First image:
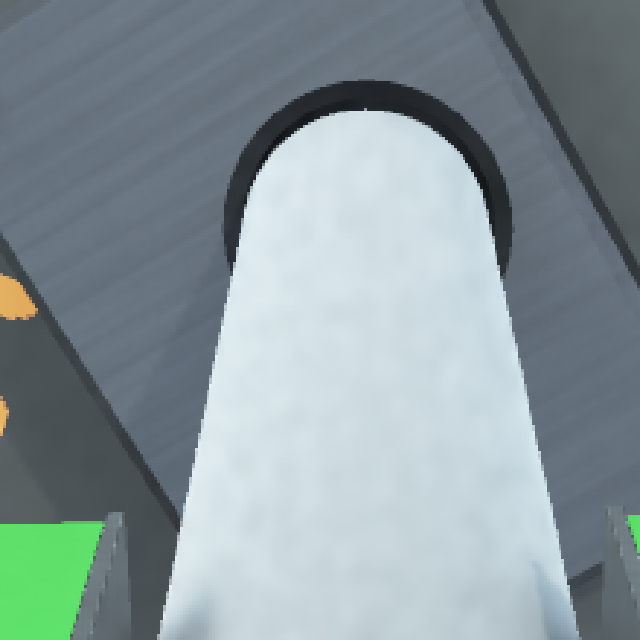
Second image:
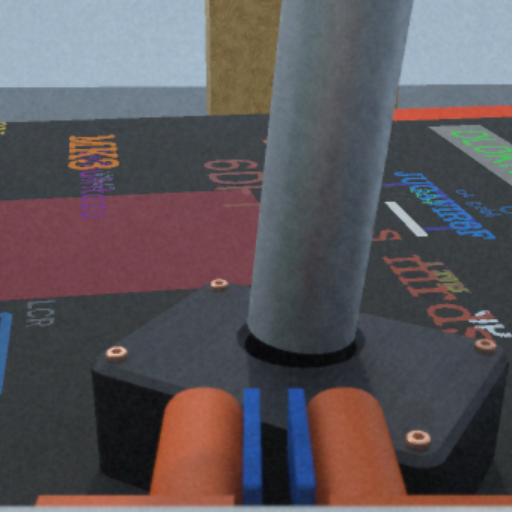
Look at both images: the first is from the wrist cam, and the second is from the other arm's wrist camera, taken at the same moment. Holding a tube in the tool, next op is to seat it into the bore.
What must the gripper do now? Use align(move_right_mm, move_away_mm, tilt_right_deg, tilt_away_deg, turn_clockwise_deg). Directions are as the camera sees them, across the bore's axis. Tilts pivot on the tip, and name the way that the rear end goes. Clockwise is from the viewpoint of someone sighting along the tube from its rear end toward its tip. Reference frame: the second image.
align(0.0, 0.0, -5, 1, 0)
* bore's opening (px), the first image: (367, 229)
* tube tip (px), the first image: (365, 234)
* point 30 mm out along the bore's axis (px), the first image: (346, 285)
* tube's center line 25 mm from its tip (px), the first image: (366, 300)
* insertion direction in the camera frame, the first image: [0.06, -0.36, 0.93]
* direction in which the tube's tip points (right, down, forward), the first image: [-0.01, -0.42, 0.91]
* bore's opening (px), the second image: (300, 337)
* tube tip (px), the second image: (301, 327)
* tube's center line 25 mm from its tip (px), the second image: (316, 220)
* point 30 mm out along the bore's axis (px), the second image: (305, 207)
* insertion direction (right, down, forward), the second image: [-0.01, 0.88, 0.47]
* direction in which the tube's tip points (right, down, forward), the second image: [-0.10, 0.86, 0.49]
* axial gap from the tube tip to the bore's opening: 2.5 mm
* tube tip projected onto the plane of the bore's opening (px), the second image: (300, 337)
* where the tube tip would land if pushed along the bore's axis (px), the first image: (367, 230)
